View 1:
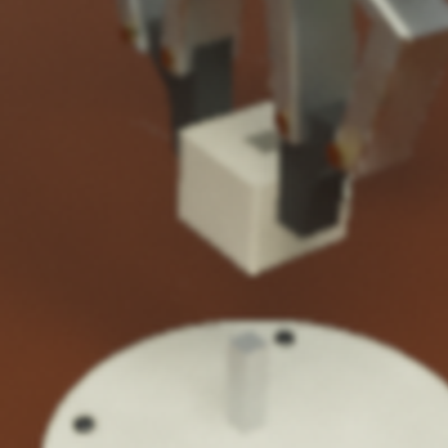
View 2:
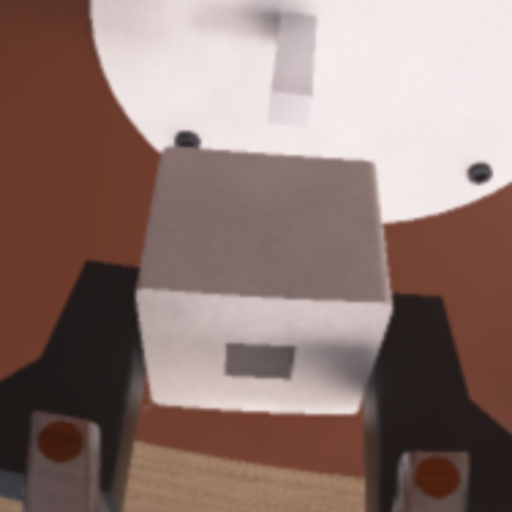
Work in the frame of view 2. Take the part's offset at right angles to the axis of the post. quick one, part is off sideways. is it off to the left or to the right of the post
to the left
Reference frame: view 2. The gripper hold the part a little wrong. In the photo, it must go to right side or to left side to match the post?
Right side
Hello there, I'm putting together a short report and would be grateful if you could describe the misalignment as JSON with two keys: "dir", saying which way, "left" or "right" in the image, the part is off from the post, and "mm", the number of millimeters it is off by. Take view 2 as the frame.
{"dir": "left", "mm": 2}
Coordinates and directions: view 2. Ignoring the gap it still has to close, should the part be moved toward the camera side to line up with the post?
No
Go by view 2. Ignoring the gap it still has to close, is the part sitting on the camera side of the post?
Yes
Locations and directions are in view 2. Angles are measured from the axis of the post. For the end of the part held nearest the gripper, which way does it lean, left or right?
right
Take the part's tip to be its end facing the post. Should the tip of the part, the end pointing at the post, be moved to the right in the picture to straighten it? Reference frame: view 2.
Yes
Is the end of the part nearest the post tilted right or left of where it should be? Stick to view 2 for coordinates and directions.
left
